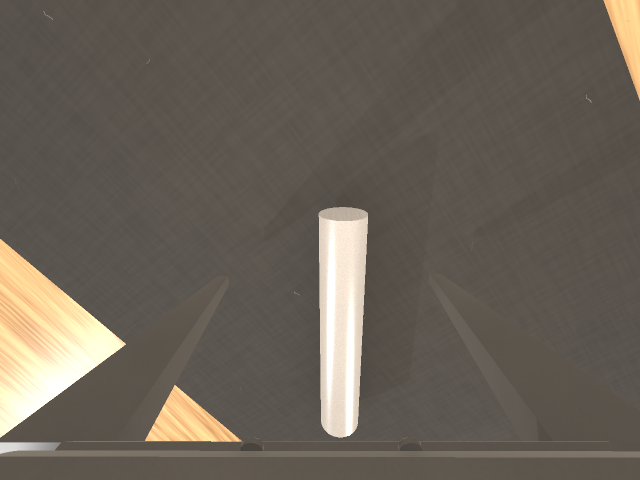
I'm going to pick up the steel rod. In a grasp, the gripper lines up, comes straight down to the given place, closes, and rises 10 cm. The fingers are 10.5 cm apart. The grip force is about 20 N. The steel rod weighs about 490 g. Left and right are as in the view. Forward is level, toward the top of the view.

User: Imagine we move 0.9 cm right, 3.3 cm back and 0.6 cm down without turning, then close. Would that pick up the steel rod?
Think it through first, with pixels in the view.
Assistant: Open fingertips: (252, 324) and (433, 322)
Their height above the table: 0.8 cm
Way in: clear.
The fingers overlap it by 1.6 cm from their tips.
Width at the pads: 2.3 cm
Once gripped, the pads press on it head-on.
Weight: about 490 g
Center of mass: (341, 331), 0.2 cm horizontally from the middle of where it's gripped
The pads can hold that.
Answer: Yes.

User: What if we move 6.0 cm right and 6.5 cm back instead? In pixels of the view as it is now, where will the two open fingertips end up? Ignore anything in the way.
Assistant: (339, 376) and (516, 375)

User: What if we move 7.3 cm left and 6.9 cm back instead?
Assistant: (122, 378) and (293, 377)

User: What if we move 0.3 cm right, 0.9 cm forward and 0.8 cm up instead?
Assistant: (228, 272) and (443, 269)

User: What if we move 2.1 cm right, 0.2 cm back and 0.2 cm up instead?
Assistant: (267, 285) and (470, 282)

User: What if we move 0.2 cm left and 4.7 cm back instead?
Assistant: (233, 350) and (414, 349)
